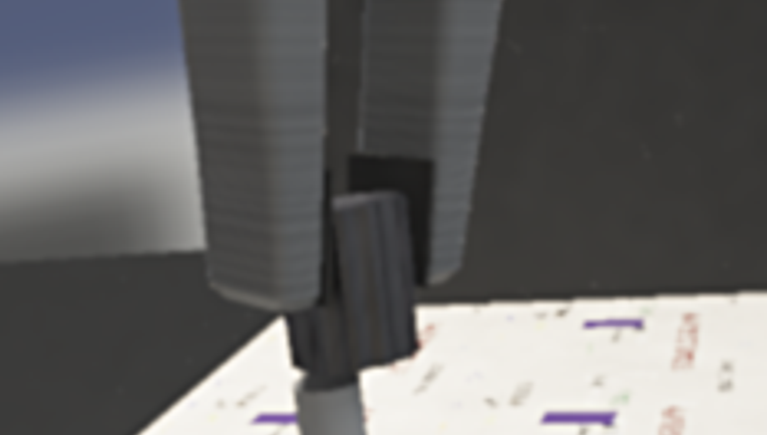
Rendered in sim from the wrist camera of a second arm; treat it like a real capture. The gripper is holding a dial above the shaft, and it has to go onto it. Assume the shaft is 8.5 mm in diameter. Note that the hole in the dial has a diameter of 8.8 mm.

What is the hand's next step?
Swing the dial's back end 4.5 degrees toward the viewer, pivoting on its leading end. Move the dial 0.38 cm to the left and 0.09 cm toward the viewer. Then slide it straight on.
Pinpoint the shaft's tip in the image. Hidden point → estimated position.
[326, 380]
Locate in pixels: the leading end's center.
[355, 358]
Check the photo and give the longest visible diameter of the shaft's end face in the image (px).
71 px
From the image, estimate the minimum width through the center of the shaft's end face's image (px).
22 px
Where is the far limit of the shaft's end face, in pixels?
[325, 369]
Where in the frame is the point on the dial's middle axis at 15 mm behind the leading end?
[339, 231]
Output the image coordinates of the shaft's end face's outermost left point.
[290, 385]
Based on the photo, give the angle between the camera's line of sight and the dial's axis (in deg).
77.2 degrees
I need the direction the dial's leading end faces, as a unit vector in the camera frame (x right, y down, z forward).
[0.14, 0.94, 0.31]
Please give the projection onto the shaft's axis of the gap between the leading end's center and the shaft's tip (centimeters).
0.20 cm
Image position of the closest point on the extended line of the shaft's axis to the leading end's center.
[324, 364]
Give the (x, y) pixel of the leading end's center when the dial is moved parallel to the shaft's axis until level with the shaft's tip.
[356, 374]
